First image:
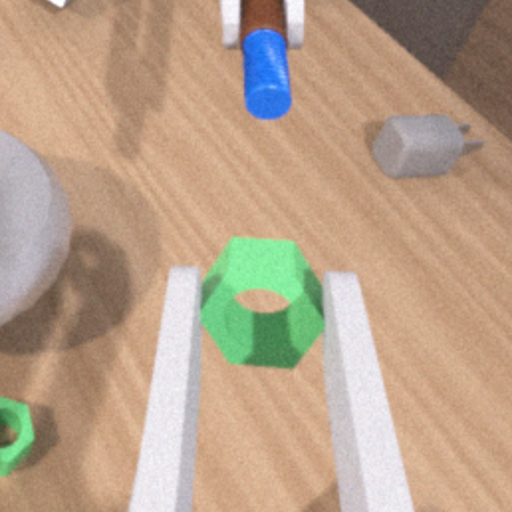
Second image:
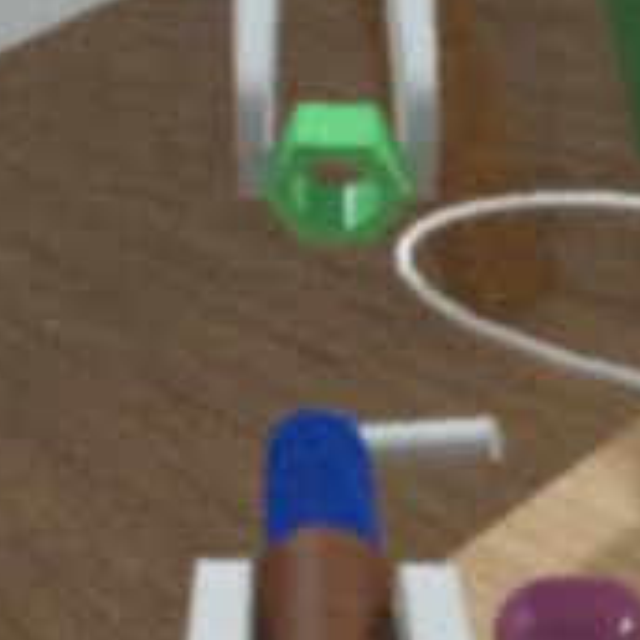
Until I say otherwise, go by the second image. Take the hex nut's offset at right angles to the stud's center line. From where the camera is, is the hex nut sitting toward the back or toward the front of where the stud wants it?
front

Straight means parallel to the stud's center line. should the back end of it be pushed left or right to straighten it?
left

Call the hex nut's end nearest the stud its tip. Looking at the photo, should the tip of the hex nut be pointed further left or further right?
It should be pointed further right.

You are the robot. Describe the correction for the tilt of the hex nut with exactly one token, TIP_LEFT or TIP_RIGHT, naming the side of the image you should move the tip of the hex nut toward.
TIP_RIGHT

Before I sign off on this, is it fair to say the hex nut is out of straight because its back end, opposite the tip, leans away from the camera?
No

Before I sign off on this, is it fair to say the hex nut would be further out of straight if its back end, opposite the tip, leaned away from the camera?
No

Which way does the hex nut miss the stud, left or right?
right

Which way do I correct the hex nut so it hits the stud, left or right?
left

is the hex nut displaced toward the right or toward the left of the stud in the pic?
toward the right
